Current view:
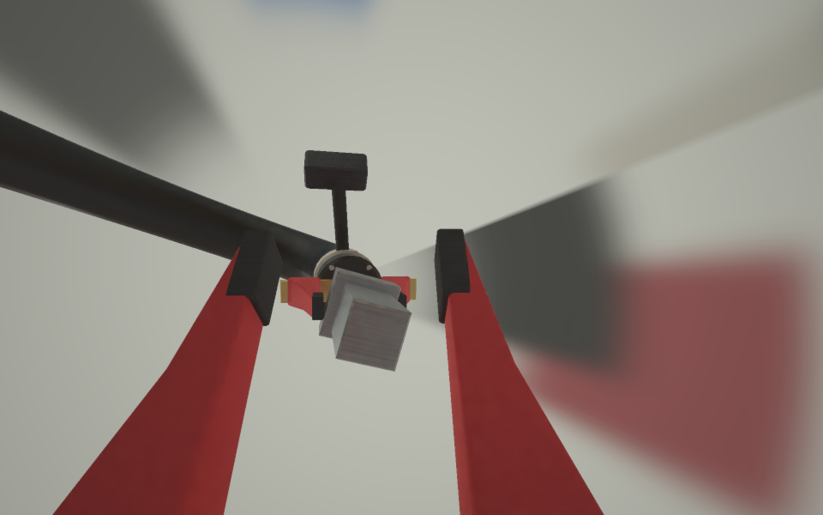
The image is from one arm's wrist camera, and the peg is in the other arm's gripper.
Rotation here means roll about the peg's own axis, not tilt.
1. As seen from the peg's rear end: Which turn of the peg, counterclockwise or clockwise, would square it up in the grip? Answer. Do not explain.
clockwise
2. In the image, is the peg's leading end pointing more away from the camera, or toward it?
toward
